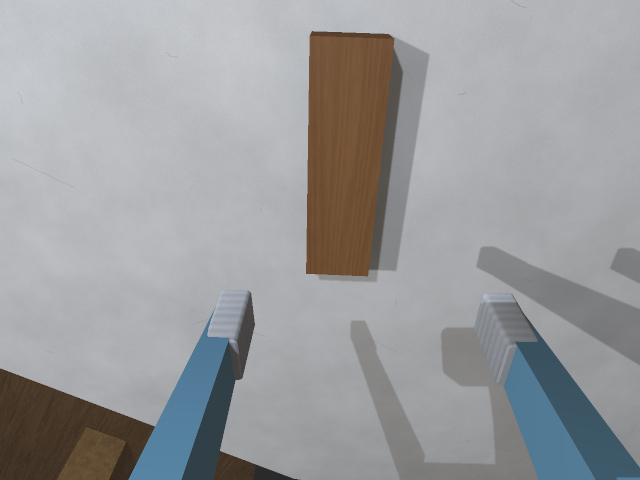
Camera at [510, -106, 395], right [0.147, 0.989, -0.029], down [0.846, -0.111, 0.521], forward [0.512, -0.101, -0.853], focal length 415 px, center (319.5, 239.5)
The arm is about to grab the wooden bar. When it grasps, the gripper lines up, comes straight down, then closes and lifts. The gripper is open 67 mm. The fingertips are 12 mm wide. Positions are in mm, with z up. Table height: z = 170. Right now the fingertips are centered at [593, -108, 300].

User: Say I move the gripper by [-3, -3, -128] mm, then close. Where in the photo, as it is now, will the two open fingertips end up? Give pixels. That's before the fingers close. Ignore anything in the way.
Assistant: [285, 155] and [405, 155]

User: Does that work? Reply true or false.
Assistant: true

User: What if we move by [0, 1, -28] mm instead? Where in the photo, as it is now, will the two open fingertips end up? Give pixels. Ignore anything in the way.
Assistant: [267, 257] and [456, 259]

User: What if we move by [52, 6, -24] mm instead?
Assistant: [306, 364] and [470, 367]

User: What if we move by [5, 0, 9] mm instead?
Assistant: [251, 340] and [485, 344]

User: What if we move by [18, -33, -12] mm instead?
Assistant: [179, 332] and [368, 335]

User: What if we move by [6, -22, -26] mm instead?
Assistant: [212, 278] and [394, 280]

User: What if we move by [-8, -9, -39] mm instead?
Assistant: [243, 226] and [423, 227]

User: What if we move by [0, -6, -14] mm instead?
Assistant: [241, 282] and [444, 284]

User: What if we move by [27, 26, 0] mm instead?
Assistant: [349, 363] and [556, 366]
